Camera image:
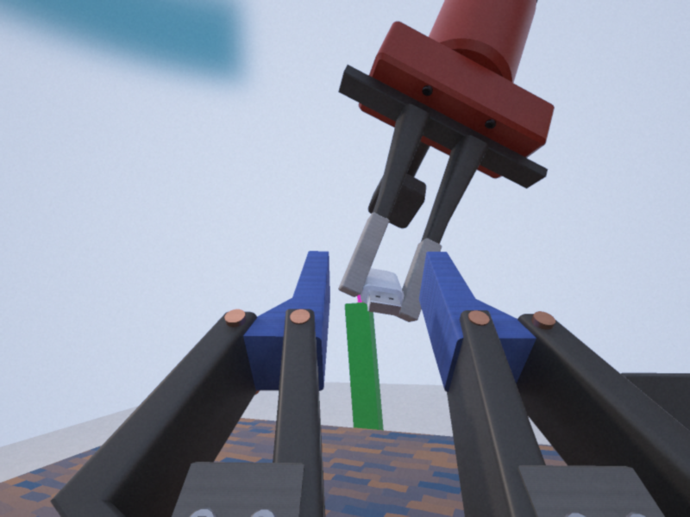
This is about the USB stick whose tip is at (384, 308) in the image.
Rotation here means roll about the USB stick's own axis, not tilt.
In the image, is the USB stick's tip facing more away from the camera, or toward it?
Toward
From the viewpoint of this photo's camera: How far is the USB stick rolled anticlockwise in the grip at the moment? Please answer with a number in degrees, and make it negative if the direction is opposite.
16
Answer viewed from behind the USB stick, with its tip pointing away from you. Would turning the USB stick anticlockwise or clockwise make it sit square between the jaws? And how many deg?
Anticlockwise, 16 degrees
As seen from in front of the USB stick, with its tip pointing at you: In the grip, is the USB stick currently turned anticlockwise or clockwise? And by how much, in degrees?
Anticlockwise, 16 degrees
